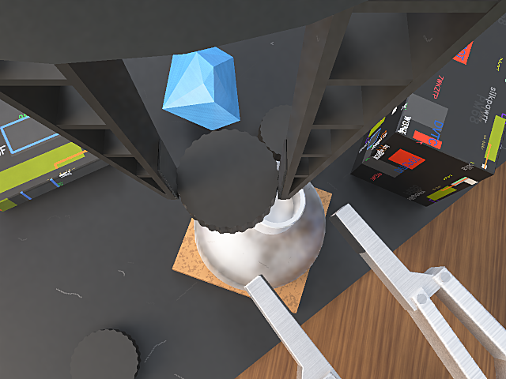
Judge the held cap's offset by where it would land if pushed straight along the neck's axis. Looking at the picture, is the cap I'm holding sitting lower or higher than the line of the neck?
lower

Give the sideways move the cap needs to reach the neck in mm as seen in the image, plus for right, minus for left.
+21.2 mm

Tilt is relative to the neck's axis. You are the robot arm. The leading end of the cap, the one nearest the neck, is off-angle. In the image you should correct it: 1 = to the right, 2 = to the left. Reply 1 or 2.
2
